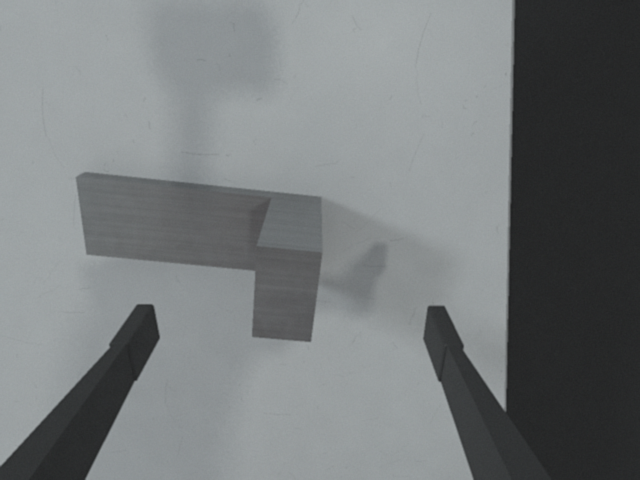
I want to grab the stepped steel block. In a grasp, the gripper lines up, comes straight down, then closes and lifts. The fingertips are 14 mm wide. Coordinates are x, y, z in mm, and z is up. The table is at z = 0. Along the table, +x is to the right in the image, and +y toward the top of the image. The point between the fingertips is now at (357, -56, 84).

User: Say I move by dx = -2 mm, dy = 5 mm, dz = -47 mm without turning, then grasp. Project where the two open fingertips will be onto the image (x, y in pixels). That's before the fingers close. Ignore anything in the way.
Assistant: (184, 256) and (399, 258)

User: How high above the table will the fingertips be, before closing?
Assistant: 37 mm

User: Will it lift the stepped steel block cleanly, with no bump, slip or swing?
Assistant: Yes

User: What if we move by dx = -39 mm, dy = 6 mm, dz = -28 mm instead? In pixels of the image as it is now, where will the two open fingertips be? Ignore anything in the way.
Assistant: (91, 273) and (326, 275)

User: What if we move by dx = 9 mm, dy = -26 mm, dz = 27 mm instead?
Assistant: (167, 423) and (458, 424)

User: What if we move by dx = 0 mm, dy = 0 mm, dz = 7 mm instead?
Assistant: (151, 332) and (429, 333)

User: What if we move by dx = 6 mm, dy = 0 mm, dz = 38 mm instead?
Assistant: (136, 392) and (472, 393)

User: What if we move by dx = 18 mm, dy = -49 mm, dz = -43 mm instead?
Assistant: (233, 347) and (430, 348)

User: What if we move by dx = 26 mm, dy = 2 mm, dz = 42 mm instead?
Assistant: (193, 397) and (541, 398)

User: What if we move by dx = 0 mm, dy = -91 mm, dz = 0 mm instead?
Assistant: (187, 473) and (405, 473)
